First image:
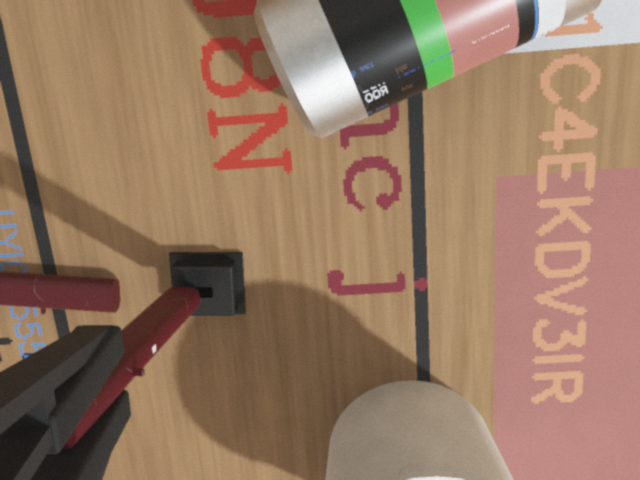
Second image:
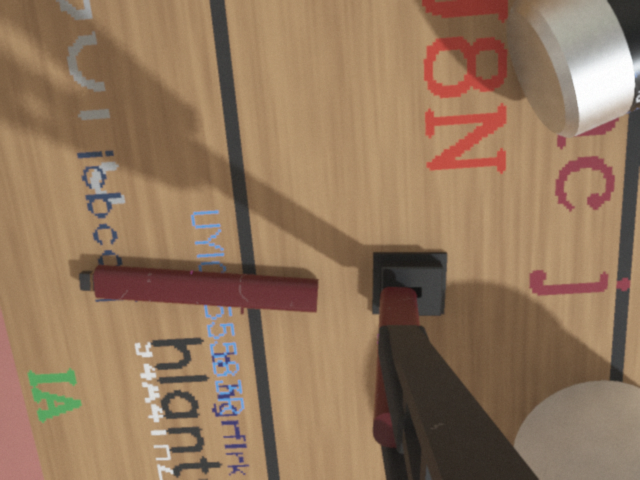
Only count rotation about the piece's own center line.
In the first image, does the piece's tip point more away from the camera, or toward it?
away

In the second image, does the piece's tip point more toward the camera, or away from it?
away

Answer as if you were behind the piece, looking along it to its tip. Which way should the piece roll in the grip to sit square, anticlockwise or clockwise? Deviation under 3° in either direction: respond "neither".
neither
